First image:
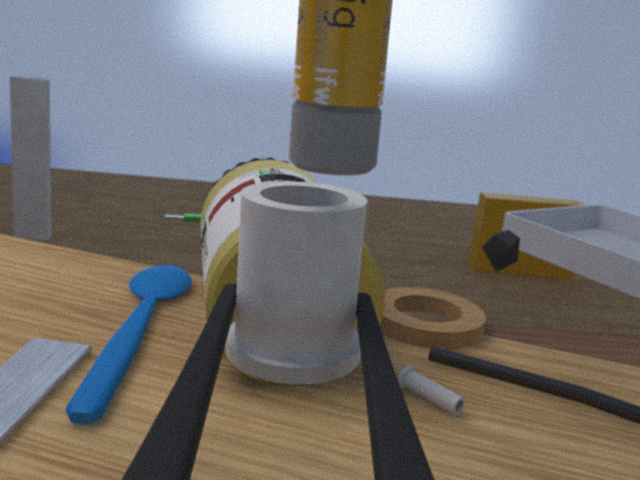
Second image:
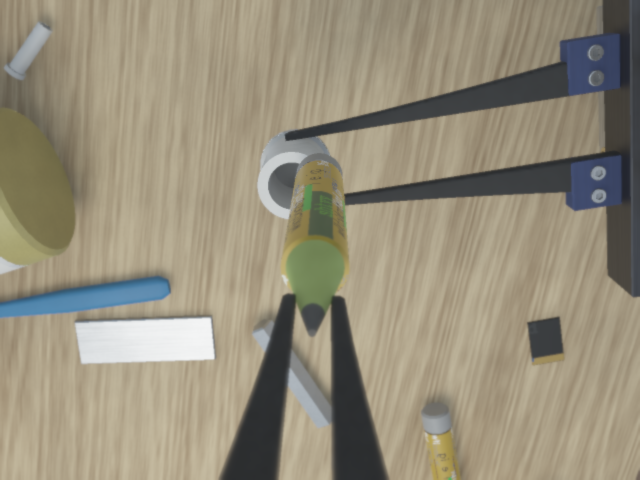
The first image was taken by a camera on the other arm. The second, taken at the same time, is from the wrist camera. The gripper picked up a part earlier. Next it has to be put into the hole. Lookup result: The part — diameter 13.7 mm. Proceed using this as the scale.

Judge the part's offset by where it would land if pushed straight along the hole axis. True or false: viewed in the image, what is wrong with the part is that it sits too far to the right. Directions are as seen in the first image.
True
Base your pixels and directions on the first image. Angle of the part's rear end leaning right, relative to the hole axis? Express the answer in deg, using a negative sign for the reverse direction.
-0.1
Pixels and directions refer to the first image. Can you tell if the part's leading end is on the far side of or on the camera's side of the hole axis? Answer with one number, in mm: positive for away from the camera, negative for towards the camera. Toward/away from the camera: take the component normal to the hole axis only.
-9
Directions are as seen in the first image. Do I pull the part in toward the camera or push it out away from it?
Push it out away from the camera, 9 mm.
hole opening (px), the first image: (304, 195)
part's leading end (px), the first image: (332, 167)
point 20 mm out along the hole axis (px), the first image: (312, 75)
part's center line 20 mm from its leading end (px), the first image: (343, 34)
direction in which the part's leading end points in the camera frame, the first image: [-0.08, 0.96, 0.29]
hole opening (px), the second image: (292, 186)
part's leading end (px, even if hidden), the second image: (319, 175)
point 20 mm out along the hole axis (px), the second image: (288, 204)
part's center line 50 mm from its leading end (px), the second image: (316, 229)
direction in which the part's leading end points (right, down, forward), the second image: [0.01, -0.33, 0.94]
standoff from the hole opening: 7 mm
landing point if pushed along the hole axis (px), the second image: (319, 169)
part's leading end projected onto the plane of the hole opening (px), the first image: (328, 210)
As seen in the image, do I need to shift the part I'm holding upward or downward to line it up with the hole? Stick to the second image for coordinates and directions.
downward
